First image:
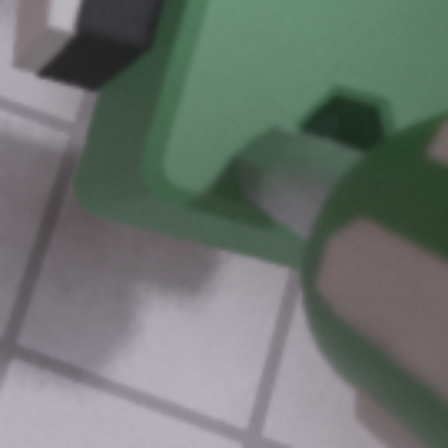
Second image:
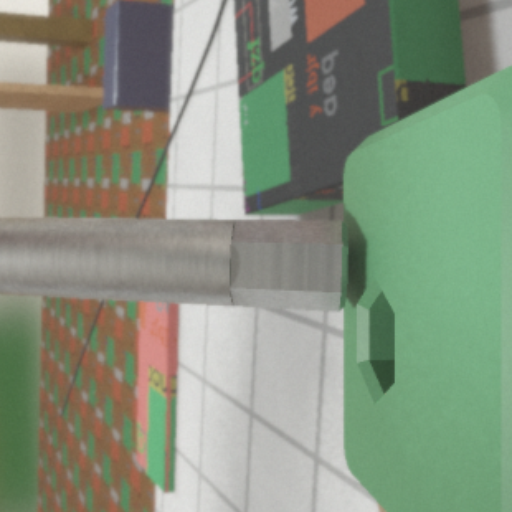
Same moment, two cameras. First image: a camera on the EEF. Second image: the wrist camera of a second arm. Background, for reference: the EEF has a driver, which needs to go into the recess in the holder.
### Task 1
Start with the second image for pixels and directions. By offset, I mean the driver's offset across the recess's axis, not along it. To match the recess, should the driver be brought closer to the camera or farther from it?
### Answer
Closer
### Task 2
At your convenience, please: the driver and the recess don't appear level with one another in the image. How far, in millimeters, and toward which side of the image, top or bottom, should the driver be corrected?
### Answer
Toward the bottom, 6.5 mm
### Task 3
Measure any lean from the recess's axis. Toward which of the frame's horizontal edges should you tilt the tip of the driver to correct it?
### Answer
Toward the top edge
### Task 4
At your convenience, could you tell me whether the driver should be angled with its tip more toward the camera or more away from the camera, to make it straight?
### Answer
Away
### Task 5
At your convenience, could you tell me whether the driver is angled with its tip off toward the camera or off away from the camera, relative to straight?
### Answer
Toward
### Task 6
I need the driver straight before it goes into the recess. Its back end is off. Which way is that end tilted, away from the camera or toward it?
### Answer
Away from the camera.
